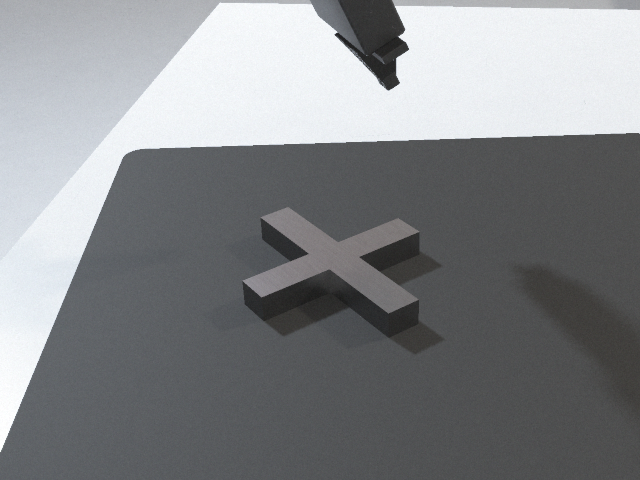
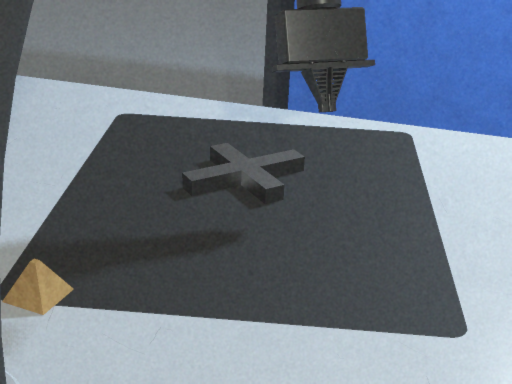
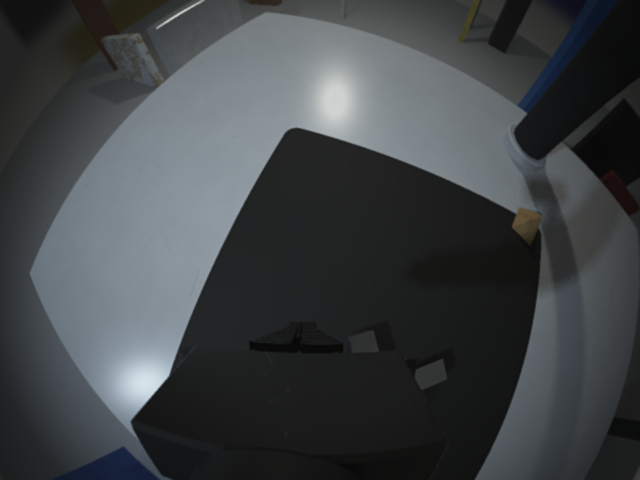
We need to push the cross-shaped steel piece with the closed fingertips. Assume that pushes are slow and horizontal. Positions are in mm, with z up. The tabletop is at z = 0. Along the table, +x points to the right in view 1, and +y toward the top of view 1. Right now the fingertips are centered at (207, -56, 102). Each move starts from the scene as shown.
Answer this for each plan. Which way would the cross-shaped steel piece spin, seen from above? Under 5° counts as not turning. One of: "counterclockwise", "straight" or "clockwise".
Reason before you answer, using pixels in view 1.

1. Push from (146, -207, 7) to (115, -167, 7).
Center of mass: (334, 267)
Path: (302, 333) to (255, 296)
Looking along the push, its line passes 57 mm left of the center of mass.
Pushing on the left turns it clockwise.
Answer: clockwise

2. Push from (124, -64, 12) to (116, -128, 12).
Center of mass: (334, 267)
Path: (274, 208) to (260, 256)
Looking along the push, its line passes 50 mm right of the center of mass.
Pushing on the right turns it counterclockwise.
Answer: counterclockwise

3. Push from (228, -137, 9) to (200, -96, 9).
Center of mass: (334, 267)
Path: (429, 261) to (383, 231)
Looking along the push, its line passes 53 mm right of the center of mass.
Pushing on the right turns it counterclockwise.
Answer: counterclockwise
